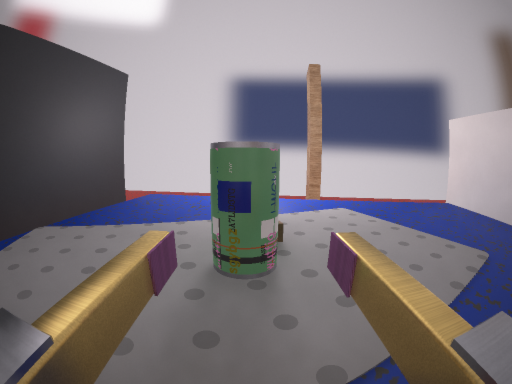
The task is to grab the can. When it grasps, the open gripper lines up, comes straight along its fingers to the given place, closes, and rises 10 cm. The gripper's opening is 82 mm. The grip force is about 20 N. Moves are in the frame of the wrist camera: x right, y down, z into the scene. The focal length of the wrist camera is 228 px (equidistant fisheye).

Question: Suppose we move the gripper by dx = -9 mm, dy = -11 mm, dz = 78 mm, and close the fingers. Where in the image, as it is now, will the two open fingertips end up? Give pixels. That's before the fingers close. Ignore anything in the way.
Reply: [195, 214] and [291, 216]

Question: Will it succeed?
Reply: No.
